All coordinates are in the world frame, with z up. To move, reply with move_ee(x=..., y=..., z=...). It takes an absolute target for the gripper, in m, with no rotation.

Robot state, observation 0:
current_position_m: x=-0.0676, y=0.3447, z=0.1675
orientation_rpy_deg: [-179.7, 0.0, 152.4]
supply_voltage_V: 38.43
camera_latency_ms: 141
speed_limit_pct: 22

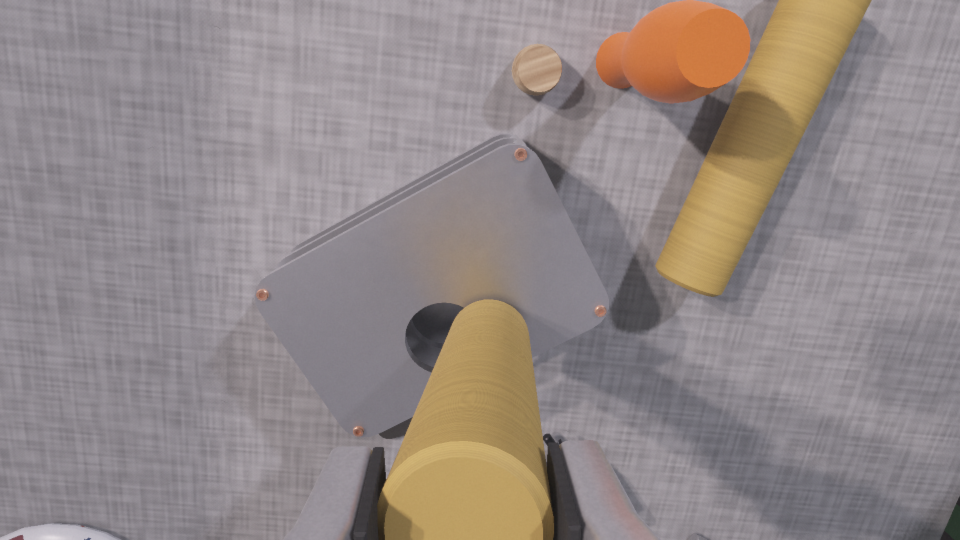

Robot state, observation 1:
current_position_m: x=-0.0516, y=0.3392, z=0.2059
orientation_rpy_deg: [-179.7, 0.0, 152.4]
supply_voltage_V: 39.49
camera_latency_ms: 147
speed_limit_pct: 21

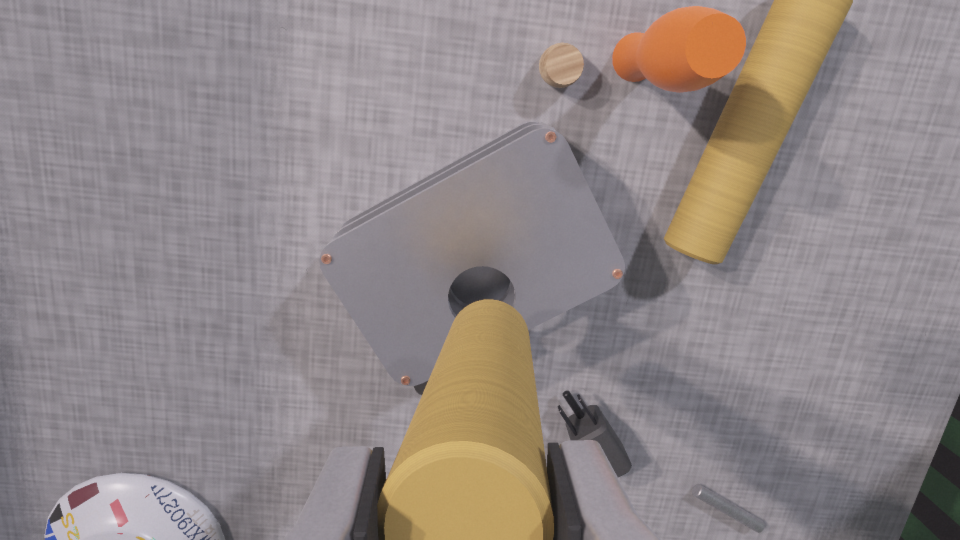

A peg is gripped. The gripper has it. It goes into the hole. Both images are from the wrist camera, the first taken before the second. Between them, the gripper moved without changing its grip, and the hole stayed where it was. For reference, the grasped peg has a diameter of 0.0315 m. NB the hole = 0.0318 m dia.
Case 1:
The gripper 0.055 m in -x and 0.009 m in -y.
move_ee(x=-0.1066, y=0.3302, z=0.2059)
